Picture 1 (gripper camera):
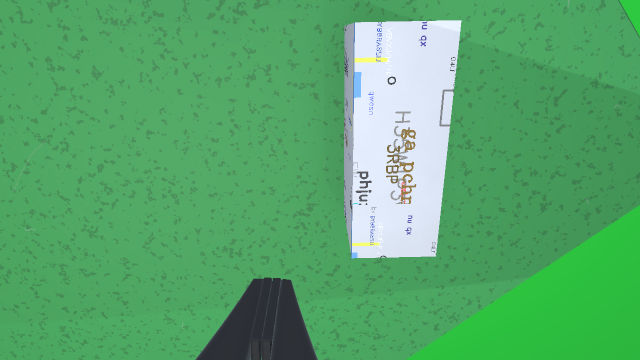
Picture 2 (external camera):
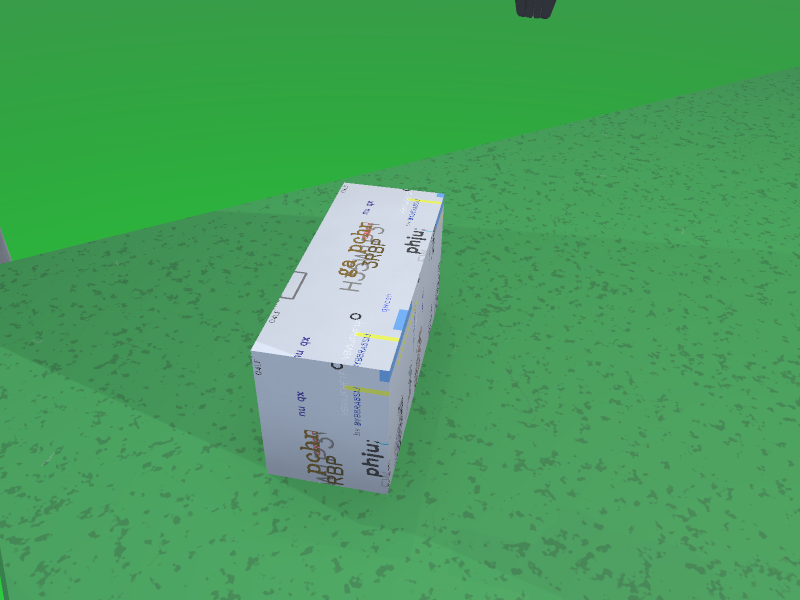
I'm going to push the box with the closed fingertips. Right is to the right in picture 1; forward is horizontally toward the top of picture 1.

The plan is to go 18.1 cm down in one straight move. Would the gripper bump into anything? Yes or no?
Yes
